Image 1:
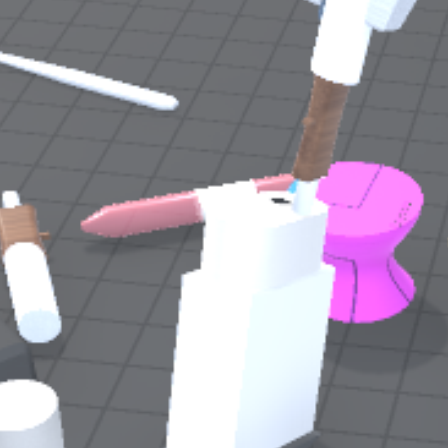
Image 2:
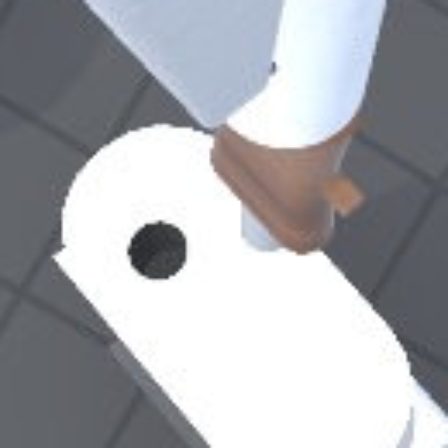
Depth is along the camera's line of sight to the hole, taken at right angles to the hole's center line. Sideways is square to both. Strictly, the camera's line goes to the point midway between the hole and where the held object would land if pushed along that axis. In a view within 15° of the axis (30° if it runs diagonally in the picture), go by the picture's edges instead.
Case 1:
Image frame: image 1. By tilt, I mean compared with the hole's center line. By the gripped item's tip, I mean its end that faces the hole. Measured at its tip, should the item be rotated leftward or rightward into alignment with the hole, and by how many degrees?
Rightward, 6°

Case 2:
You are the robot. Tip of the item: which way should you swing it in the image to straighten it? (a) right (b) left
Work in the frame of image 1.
a

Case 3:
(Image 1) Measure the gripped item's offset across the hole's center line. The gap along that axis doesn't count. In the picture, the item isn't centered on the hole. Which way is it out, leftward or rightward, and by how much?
Rightward, 7 mm

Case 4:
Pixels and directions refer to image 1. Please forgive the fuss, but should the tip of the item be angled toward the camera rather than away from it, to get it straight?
Yes

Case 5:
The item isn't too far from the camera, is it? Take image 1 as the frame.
No, it isn't.
